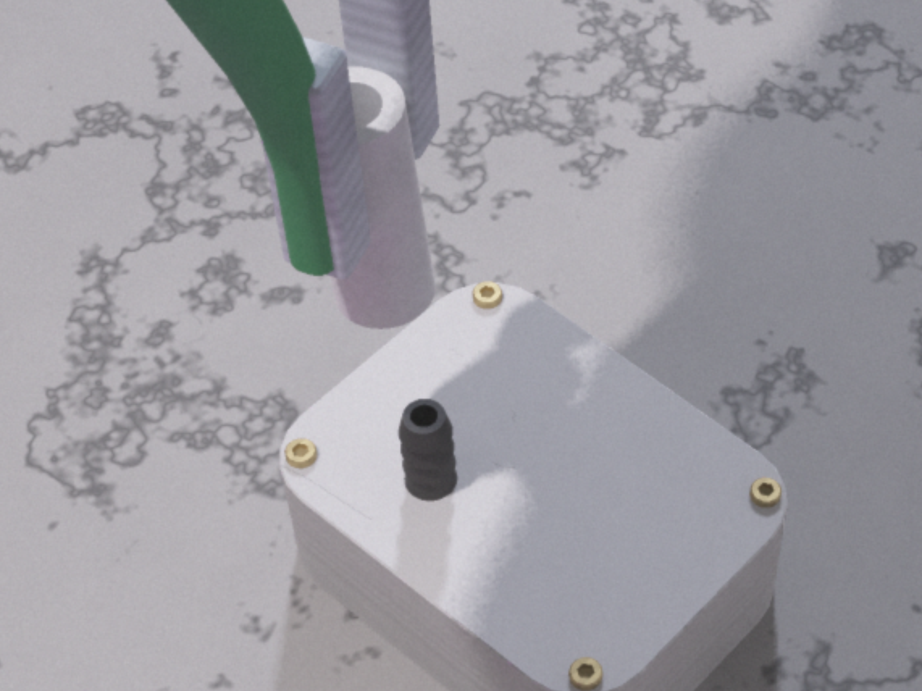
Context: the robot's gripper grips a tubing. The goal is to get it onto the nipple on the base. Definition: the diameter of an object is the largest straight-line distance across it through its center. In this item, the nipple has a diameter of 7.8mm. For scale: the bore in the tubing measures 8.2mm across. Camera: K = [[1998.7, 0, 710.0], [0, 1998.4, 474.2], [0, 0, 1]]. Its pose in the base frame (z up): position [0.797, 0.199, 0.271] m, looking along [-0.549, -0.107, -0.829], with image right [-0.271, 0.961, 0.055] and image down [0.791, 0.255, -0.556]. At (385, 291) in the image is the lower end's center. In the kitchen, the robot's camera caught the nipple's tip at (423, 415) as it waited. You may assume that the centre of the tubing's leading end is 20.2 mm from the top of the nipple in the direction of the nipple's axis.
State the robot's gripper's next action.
Swing the tubing's upper end 2.7° right and 2.1° towards the camera, pivoting on its lower end. Move the tubing 3.2 mm right and 6.5 mm towards the camera. Then push it straight on.
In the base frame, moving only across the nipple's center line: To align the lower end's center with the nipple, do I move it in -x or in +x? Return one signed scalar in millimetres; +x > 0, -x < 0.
4.4
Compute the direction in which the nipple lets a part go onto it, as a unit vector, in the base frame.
[0.00, 0.00, -1.00]
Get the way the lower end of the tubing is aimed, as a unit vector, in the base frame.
[0.01, 0.06, -1.00]
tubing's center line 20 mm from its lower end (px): (364, 187)
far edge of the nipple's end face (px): (421, 398)
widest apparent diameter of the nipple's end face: 44 px
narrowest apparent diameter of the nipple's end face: 35 px
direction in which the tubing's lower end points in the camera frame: [0.00, 0.58, 0.81]
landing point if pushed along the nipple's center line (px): (396, 381)
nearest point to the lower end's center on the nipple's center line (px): (414, 327)
